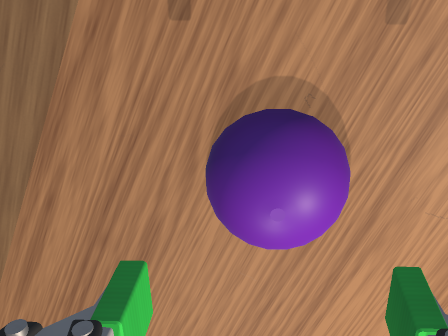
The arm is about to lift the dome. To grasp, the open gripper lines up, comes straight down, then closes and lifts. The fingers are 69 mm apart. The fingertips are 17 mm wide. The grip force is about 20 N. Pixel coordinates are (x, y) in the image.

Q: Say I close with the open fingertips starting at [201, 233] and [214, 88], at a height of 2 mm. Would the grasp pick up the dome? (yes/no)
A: no
